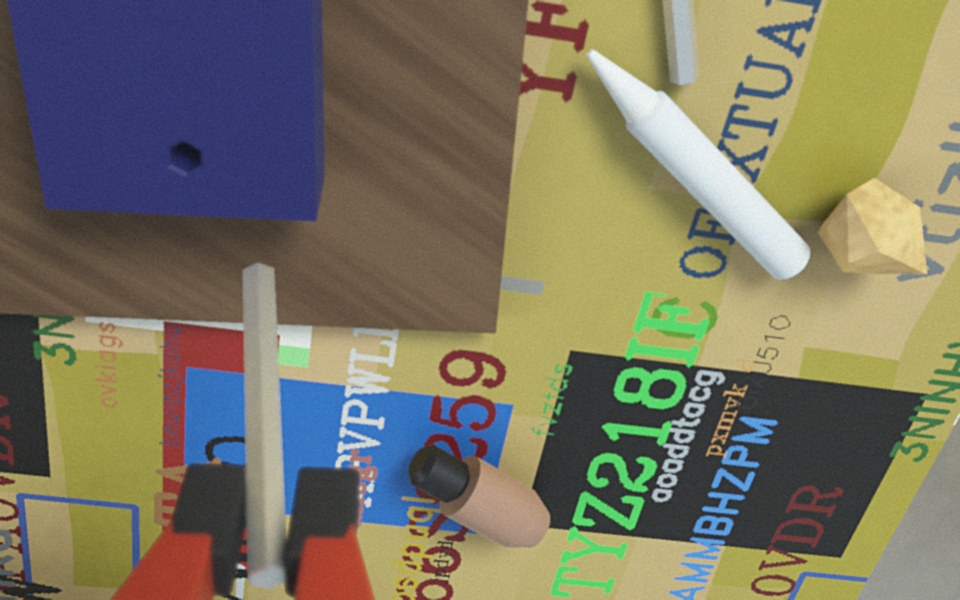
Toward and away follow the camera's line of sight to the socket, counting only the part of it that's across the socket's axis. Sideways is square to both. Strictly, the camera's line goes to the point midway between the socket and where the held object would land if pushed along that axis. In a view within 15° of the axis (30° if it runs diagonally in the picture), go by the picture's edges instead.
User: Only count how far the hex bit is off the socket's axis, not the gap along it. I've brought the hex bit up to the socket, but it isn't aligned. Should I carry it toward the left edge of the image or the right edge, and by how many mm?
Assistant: The left edge, 19.0 mm
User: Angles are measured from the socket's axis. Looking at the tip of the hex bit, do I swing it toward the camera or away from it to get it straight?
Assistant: Away
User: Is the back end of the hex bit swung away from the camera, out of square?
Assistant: Yes
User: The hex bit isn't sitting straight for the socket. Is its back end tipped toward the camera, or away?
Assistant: Away
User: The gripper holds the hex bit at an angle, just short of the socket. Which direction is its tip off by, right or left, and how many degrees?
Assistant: Left, 11 degrees
